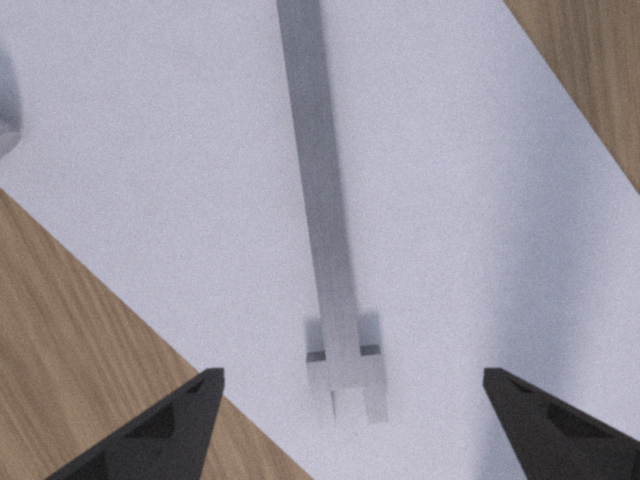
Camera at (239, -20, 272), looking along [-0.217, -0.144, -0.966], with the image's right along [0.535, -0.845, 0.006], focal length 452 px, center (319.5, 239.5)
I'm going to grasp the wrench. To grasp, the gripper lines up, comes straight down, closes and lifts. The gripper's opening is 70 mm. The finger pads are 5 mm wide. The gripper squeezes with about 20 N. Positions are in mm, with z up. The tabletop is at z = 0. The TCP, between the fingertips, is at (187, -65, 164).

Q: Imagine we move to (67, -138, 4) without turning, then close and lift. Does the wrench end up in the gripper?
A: No.

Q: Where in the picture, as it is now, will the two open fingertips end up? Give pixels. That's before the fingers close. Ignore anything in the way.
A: (277, 430) and (378, 430)
